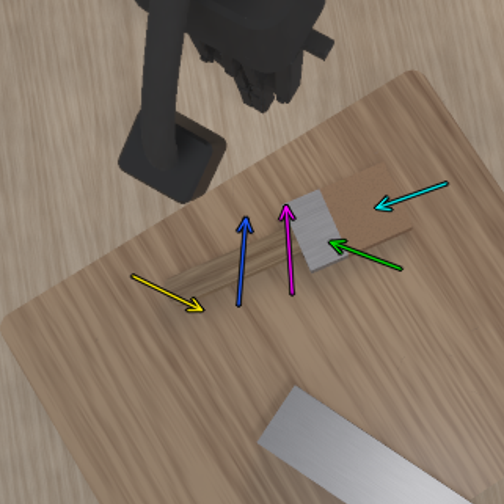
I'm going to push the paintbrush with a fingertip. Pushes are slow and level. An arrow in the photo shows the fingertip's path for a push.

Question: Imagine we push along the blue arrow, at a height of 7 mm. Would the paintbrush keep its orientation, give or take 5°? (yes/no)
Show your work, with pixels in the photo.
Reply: The push goes from (238, 305) to (245, 218).
In the photo, it goes mostly up.
The center of mass is at (304, 236).
The push's line passes left of the center of mass.
Pushing up, left of the center of mass, turns it clockwise.
Answer: no
